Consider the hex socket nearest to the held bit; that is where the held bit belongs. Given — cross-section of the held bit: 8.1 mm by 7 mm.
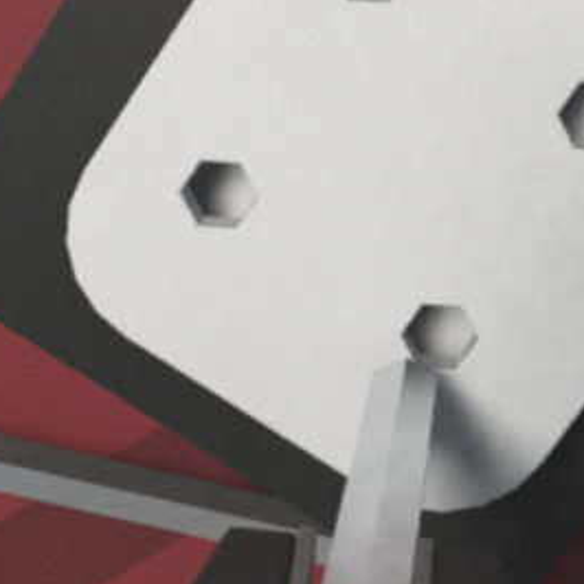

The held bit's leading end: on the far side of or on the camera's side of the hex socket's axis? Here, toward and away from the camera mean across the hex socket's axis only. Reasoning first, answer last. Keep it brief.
Leading end at (403, 390), hex socket at (440, 338)
Gap along the axis ≈ 4.0 mm
Pushed straight in, it lands at (404, 375)
Its miss has a component of 39.0 px away from the camera
Scale that way ≈ 8.4 px/mm
Offset = 39.0 / 8.4 = 4.6 mm
So: far side
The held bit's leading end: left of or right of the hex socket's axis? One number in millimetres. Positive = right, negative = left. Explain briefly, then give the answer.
Leading end at (403, 390), hex socket at (440, 338)
Gap along the axis ≈ 4.0 mm
Pushed straight in, it lands at (404, 375)
Its miss has a component of 33.2 px left
Scale that way ≈ 8.93 px/mm
Offset = 33.2 / 8.93 = 3.7 mm
So: -3.7
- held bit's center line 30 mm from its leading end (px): (379, 525)
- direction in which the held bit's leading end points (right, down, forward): [0.08, -0.16, 0.98]
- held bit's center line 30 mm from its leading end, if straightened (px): (391, 533)
